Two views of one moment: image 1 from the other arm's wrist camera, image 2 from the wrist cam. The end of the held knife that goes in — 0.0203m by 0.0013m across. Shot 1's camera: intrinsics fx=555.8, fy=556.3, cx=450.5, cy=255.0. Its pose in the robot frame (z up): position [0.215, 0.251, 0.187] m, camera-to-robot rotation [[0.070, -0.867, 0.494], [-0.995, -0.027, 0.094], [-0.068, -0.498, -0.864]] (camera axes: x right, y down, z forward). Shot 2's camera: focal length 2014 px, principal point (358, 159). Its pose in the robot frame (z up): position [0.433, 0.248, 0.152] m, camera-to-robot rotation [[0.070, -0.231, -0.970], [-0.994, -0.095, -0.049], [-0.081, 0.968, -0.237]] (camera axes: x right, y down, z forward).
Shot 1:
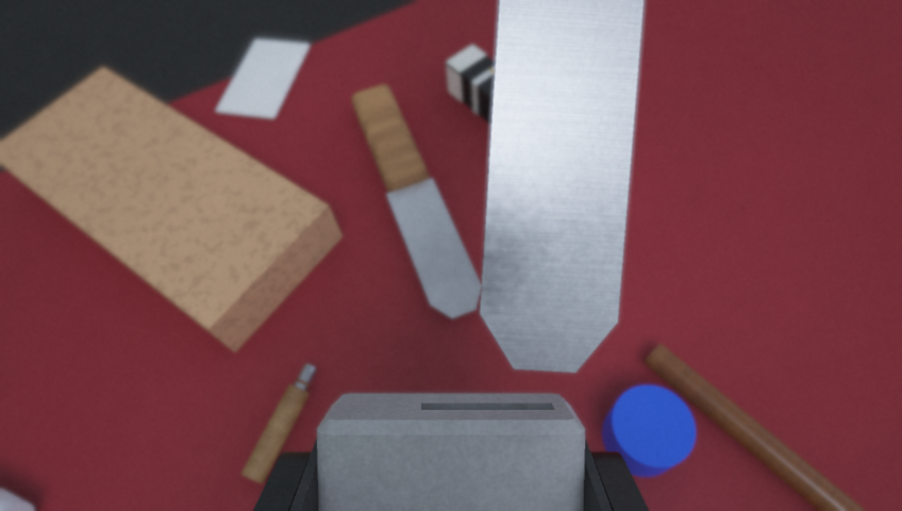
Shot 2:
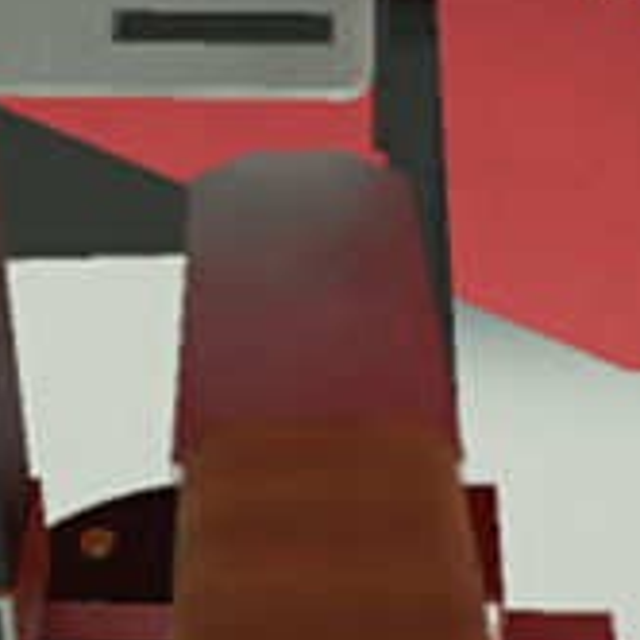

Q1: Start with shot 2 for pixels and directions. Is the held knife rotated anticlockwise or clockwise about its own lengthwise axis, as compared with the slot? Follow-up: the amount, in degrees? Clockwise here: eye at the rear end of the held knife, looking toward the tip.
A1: 0°
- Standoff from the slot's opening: 9.0 mm
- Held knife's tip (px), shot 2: (297, 153)

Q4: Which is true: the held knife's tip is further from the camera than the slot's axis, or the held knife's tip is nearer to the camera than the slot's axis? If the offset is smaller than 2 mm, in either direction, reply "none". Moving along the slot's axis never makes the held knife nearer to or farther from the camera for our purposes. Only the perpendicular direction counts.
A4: Further

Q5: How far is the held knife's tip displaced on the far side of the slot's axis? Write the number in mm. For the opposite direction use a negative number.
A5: 8.5
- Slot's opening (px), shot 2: (221, 27)

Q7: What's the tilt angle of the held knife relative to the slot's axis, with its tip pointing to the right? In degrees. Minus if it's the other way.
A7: -3
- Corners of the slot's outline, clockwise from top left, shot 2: (109, 10), (333, 12), (333, 45), (110, 42)
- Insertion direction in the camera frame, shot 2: [0.01, -0.34, 0.94]
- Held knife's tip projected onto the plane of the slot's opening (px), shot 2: (300, 123)
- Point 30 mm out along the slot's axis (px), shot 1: (487, 228)
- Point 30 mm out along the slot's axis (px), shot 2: (197, 127)

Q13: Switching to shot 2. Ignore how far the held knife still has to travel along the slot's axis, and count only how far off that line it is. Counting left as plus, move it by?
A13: 9.4 mm
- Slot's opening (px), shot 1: (487, 406)
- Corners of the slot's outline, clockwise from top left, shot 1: (421, 402), (551, 402), (555, 409), (420, 409)
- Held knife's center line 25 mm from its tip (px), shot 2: (304, 254)
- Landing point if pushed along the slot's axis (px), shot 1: (543, 428)
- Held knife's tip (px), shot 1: (544, 370)
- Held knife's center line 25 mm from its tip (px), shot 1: (556, 202)
